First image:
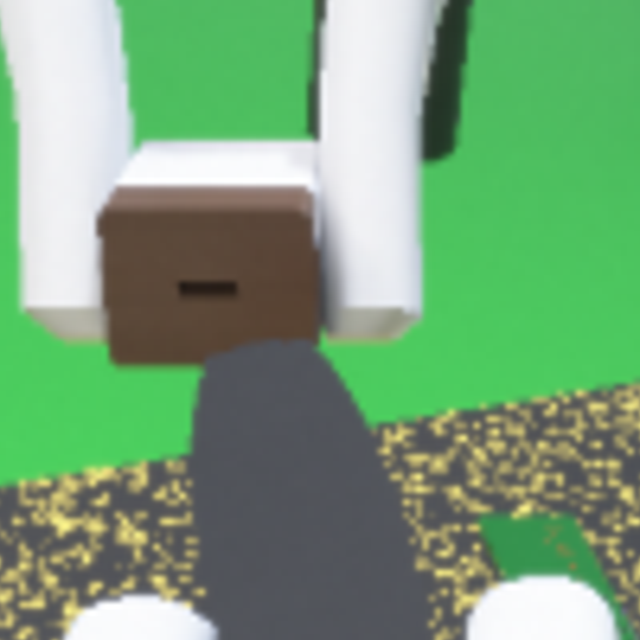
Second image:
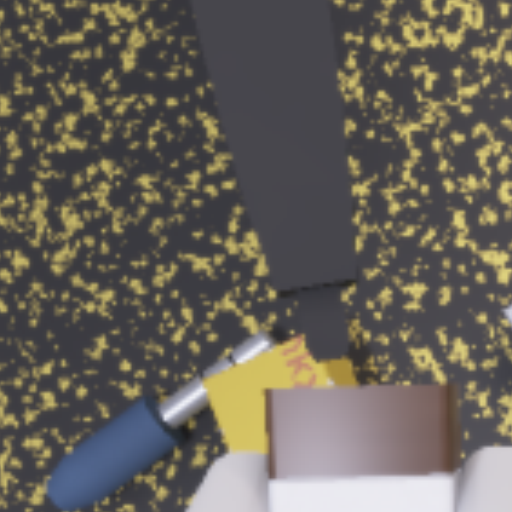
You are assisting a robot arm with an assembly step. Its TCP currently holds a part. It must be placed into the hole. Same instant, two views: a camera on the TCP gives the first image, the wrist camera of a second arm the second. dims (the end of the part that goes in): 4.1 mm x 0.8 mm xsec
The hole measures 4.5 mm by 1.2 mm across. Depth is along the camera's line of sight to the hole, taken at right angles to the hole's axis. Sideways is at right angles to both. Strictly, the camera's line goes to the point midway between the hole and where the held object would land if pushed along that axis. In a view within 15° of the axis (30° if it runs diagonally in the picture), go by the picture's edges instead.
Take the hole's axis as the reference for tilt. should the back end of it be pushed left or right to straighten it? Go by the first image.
left

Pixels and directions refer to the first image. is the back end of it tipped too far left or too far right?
right

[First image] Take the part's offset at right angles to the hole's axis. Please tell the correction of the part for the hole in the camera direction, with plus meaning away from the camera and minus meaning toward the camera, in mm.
-2.1 mm

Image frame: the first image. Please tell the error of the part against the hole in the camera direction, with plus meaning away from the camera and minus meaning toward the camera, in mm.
+2.1 mm

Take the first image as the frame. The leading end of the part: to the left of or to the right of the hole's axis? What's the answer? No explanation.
right

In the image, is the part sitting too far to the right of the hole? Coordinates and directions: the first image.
Yes

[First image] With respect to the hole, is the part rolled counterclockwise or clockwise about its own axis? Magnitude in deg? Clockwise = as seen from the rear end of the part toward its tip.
Unclear from this view: somewhere between 2° clockwise and 27° counterclockwise. I'd look again from closer, or from another side.
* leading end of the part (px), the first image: [256, 345]
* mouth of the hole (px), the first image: [208, 289]
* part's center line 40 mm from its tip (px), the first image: [306, 564]
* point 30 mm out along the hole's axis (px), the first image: [156, 420]
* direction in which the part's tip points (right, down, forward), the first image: [-0.25, -0.45, 0.86]
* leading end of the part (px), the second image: [331, 360]
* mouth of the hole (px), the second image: [366, 385]
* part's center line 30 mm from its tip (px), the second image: [266, 28]
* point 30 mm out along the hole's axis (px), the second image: [352, 35]
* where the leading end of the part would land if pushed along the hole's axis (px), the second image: [332, 386]
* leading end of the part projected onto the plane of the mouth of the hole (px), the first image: [259, 336]

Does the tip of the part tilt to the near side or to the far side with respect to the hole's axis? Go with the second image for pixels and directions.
near side

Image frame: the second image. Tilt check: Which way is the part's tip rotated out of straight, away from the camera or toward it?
The tip is rotated 3° toward the camera.

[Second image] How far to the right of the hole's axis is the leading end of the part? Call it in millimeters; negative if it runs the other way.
-3.0

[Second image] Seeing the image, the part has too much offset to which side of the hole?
The left
